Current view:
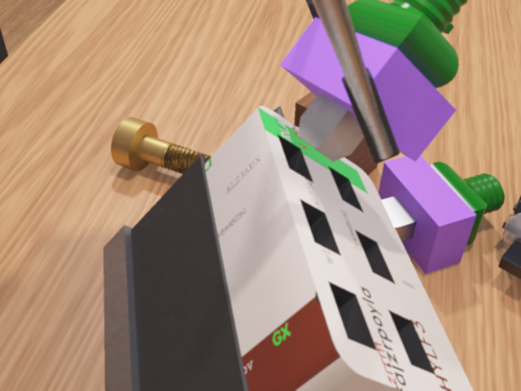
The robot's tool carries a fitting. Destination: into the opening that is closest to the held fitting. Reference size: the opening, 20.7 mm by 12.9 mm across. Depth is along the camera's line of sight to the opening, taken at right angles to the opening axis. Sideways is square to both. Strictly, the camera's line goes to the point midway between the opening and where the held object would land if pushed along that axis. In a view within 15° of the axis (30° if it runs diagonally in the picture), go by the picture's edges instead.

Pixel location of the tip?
[315, 148]

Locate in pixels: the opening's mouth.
[295, 158]

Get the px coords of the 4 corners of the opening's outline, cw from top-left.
[276, 133], [300, 148], [313, 183], [289, 168]

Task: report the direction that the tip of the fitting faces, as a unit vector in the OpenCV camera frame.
[-0.61, 0.79, 0.10]

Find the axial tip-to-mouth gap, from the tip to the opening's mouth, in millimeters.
9.7

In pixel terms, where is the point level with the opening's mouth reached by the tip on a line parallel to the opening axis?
[296, 166]

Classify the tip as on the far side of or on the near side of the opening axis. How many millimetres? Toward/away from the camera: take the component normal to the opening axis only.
5.0 mm to the near side

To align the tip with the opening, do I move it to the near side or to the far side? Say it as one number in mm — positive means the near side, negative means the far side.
-5.0

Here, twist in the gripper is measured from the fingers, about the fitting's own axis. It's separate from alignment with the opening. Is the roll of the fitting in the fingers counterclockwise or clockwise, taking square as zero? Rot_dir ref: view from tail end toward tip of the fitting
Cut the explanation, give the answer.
Counterclockwise

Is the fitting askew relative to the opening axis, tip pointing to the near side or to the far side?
Near side

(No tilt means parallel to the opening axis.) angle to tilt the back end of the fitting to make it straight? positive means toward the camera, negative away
+19°

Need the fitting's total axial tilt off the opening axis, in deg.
21
